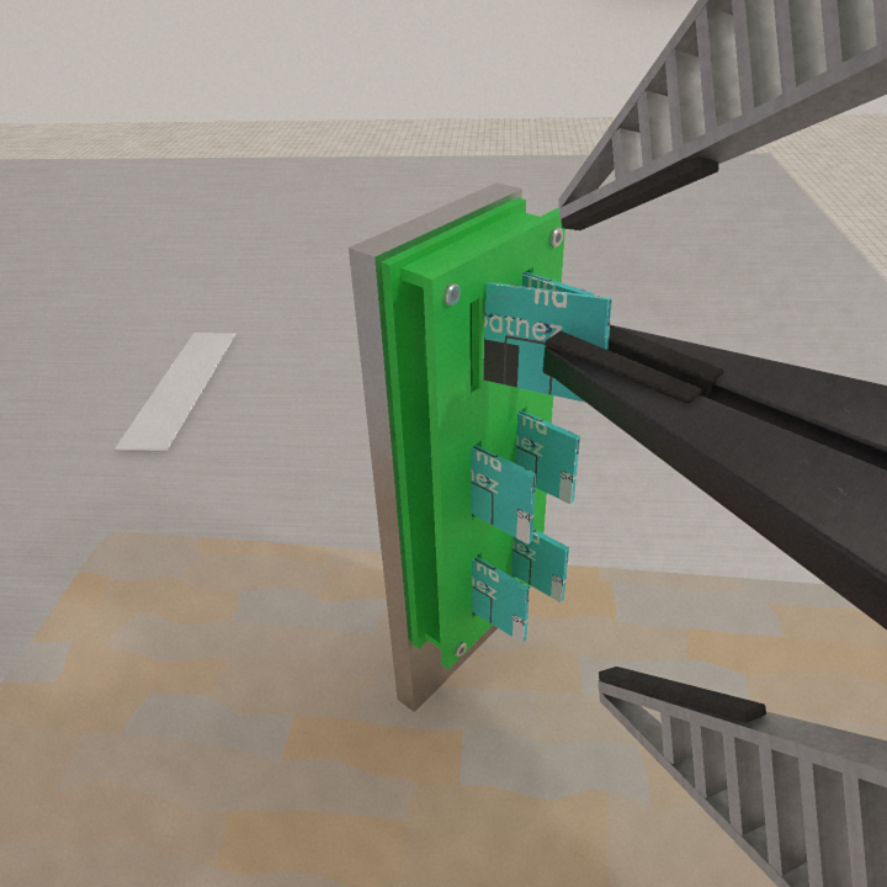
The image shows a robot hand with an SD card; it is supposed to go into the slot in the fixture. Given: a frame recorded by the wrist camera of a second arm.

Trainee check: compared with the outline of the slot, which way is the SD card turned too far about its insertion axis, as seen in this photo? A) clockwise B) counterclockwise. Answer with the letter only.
A
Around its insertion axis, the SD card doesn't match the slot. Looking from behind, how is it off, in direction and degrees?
Clockwise by 13°
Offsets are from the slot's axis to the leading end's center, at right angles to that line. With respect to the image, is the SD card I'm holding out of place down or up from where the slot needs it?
up
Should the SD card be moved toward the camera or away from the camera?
away from the camera
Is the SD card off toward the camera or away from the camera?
toward the camera
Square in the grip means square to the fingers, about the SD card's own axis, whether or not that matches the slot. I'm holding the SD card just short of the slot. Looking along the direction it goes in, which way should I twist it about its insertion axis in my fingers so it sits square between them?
Counterclockwise
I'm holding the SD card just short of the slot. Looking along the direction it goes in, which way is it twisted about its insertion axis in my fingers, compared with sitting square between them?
Clockwise
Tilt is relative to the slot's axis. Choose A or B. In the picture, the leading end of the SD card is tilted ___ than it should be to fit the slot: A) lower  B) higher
A
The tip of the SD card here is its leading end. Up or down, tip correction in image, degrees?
Up 9°
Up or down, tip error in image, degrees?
Down 9°
